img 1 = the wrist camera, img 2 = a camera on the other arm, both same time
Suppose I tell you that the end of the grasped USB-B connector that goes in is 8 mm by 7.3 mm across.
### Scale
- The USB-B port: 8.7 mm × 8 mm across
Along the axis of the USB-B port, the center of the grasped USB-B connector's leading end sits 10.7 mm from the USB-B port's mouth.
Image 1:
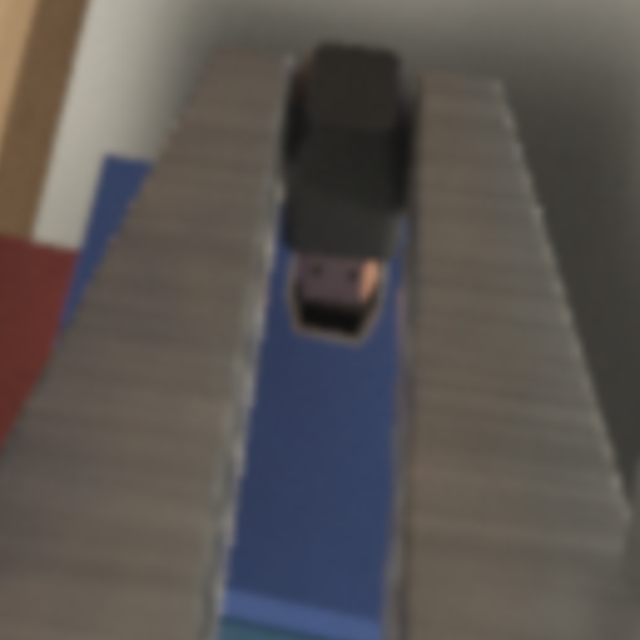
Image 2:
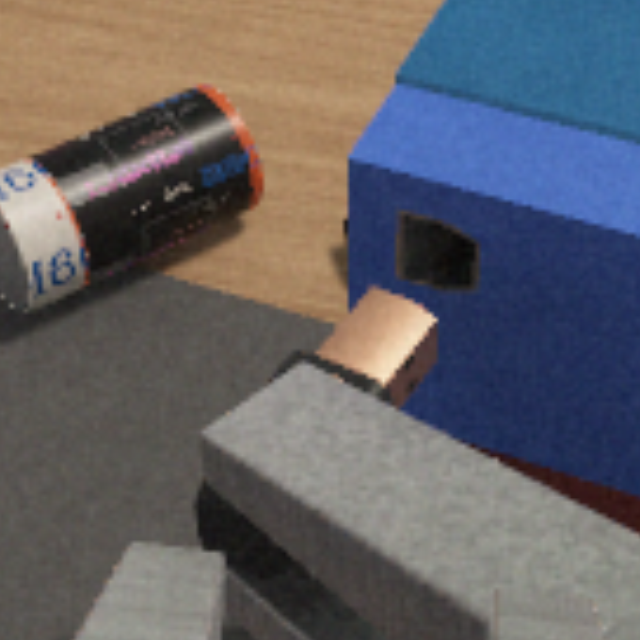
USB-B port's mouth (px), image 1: (334, 294)
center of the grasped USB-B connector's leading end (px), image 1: (335, 265)
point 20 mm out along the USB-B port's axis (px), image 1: (345, 223)
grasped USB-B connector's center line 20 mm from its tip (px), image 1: (346, 158)
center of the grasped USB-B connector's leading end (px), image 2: (407, 325)
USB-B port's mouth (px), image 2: (437, 254)
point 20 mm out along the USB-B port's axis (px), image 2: (363, 382)
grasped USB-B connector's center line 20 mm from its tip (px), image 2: (301, 456)
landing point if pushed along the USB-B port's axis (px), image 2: (444, 259)
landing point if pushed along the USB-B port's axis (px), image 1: (330, 301)
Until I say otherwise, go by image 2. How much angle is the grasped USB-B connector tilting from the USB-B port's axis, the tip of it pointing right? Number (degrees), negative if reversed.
+7
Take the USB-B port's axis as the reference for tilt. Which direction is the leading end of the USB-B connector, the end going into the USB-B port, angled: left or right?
right
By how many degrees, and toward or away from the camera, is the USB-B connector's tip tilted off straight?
4 degrees, toward the camera.
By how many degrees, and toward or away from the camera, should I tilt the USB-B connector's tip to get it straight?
4 degrees, away from the camera.
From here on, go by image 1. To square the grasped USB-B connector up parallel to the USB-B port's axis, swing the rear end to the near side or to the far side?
near side
